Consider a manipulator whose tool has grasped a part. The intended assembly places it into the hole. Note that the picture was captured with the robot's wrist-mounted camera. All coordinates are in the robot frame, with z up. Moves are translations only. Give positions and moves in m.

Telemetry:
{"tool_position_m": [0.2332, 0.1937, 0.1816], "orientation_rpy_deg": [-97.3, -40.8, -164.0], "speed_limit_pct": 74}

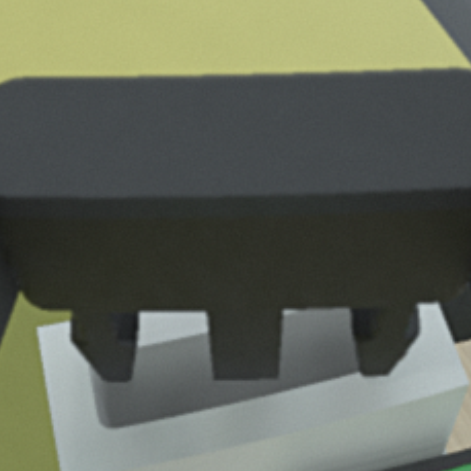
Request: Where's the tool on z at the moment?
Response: 0.1816 m
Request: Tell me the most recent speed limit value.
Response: 74%
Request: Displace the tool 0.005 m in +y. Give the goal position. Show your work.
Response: Now at [0.2332, 0.1937, 0.1816]
Move by [0.0000, 0.0050, 0.0000]
x: 0.2332 + 0.0000 = 0.2332
y: 0.1937 + 0.0050 = 0.1987
z: 0.1816 + 0.0000 = 0.1816
Answer: [0.2332, 0.1987, 0.1816]
